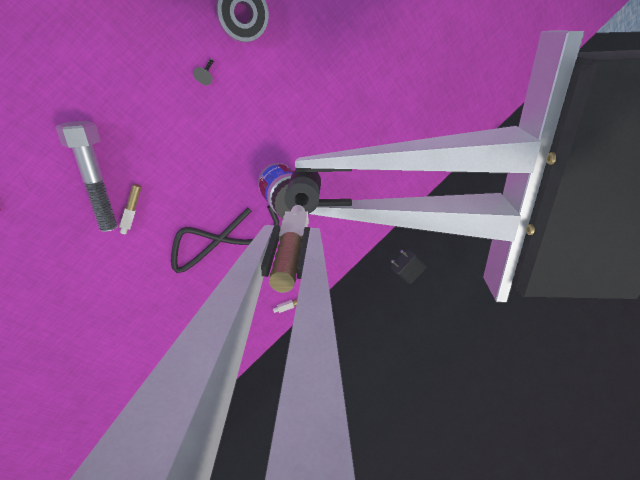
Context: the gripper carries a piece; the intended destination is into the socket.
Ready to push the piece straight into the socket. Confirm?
Yes. It's lined up and straight, so slide it straight in.
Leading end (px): (298, 210)
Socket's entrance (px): (301, 199)
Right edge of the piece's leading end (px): (304, 212)
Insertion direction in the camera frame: [0.06, -0.51, 0.86]
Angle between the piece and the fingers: 0°
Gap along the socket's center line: 12 mm
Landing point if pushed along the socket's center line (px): (300, 199)
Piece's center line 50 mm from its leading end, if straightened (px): (282, 280)
